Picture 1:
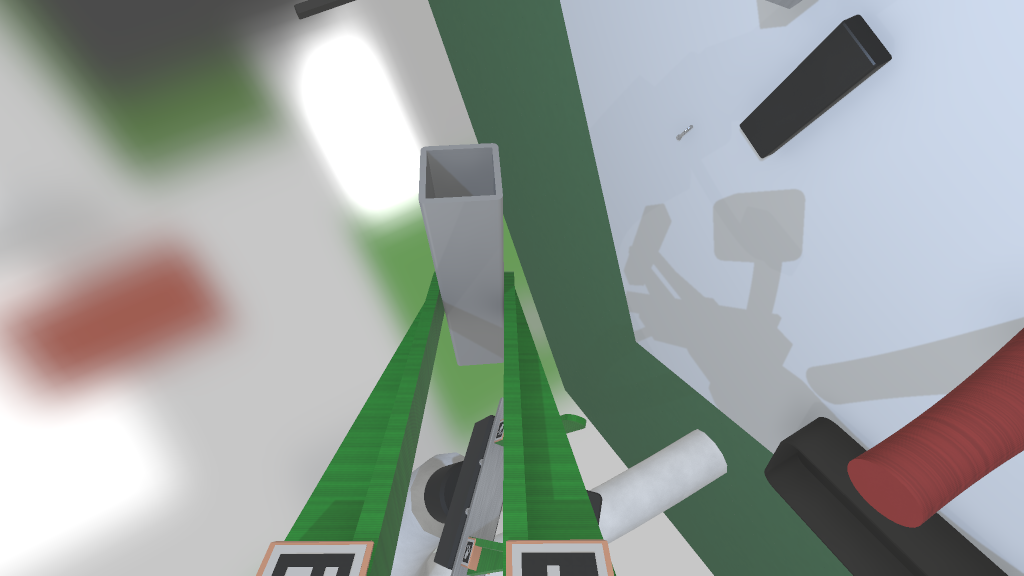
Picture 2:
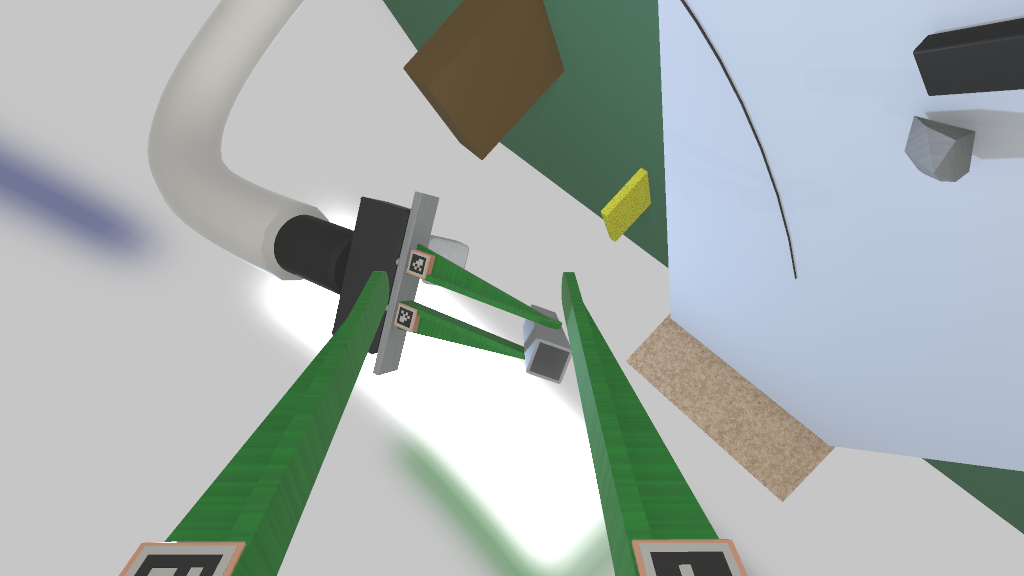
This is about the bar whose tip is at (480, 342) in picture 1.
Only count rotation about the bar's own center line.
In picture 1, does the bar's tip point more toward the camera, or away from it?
Away

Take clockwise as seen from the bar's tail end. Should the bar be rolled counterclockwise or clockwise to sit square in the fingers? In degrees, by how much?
Clockwise, 4.3°
